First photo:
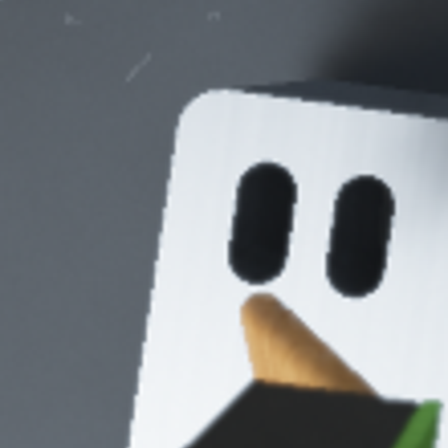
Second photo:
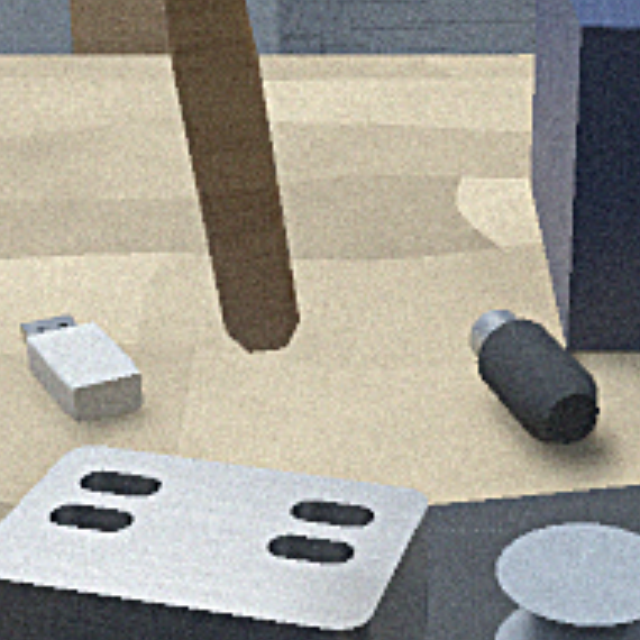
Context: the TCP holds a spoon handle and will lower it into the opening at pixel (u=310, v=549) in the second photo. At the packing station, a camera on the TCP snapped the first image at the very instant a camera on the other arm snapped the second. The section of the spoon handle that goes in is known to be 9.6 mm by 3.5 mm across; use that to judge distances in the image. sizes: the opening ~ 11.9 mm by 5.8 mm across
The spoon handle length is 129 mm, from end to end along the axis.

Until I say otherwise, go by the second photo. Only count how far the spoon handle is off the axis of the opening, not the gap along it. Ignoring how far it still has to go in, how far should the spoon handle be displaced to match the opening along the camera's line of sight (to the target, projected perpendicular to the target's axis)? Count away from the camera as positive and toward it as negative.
-5 mm

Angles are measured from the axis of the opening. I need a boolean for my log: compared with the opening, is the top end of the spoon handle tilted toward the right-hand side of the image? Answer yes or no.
no

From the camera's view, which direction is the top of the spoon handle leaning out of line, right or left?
Left

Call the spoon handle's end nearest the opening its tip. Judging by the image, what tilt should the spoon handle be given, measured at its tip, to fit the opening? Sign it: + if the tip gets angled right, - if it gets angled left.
-6°

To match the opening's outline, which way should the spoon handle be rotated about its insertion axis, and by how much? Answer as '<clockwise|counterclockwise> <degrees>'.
clockwise 21

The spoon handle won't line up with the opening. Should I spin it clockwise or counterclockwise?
Spin it 21° clockwise.

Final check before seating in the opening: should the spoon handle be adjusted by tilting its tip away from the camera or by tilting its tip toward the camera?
It should be adjusted by tilting its tip 19° toward the camera.

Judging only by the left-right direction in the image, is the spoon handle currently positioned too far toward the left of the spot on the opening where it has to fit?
Yes

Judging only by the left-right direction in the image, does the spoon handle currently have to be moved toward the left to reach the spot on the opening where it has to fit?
No

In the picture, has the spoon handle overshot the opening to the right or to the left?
It has overshot to the left.
